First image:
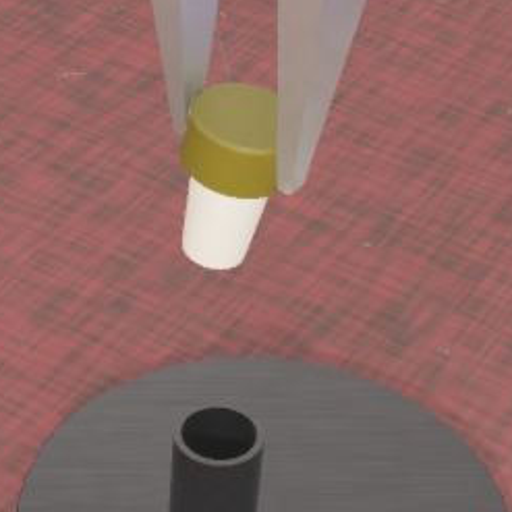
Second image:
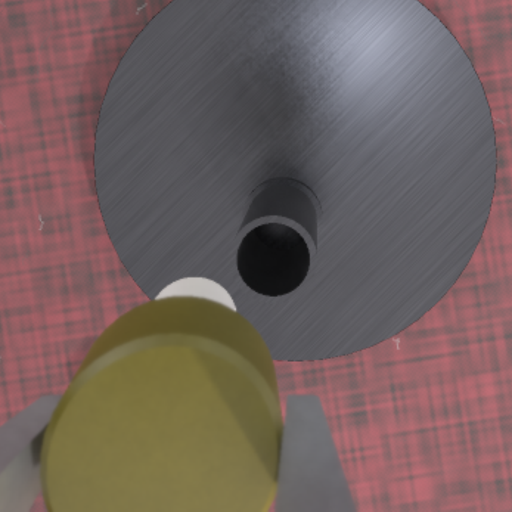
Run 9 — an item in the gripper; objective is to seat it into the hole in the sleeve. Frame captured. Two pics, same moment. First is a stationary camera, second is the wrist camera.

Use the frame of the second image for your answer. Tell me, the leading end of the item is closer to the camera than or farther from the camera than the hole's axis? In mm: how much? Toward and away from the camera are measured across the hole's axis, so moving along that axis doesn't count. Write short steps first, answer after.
The second image: tip at [192, 321], hole at [273, 259]
The first image: tip at [213, 247], hole at [219, 433]
Let g be the gap along the axis, d the offset away from the second image's camera, and s the offset to the right in the second image
s ≈ -12.3 mm
In the second image it looks 13.5 mm out along the axis: 0.32 g + 0.94 d + 0.11 s = 13.5
In the first image it looks 46.1 mm out along the axis: 0.72 g - 0.38 d - 0.57 s = 46.1
Solving: g = 53.1 mm, d = -2.3 mm
Answer: Closer, 2.3 mm
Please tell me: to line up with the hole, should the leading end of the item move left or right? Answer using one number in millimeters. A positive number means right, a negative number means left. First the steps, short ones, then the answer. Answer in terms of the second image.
Tip at [192, 321], hole at [273, 259]
Gap along the axis ≈ 52.6 mm
Pushed straight in, it lands at [233, 237]
Its miss has a component of 45.1 px left
Scale that way ≈ 3.65 px/mm
Offset = 45.1 / 3.65 = 12.4 mm
Answer: +12.4
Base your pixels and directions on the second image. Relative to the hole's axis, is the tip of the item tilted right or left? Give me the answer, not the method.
Left
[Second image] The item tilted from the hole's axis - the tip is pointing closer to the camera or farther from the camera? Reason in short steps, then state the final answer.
Tip at [192, 321]
30 mm back along its center line: [175, 407]
If it were straight, that would be at [144, 422]
The difference has a component of 22.4 px closer to the camera
At about 7.62 px/mm, that's 22.4 / 7.62 = 2.9 mm
Its back end leans asin(2.9 / 30) = 6° that way, so its tip points farther from the camera
Answer: Farther
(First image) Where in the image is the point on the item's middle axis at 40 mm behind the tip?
[246, 119]
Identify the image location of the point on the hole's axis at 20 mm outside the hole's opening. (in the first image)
[223, 376]
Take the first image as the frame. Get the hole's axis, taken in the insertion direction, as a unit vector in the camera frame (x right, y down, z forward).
[-0.09, 0.75, 0.65]
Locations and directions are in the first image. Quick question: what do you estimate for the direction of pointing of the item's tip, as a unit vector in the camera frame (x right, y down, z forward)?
[-0.23, 0.71, 0.67]
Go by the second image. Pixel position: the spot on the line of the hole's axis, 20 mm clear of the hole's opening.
[267, 287]
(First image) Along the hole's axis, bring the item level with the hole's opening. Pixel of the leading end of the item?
[202, 402]
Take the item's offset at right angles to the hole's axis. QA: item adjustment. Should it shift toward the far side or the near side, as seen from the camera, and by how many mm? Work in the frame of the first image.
Near side, 11.5 mm
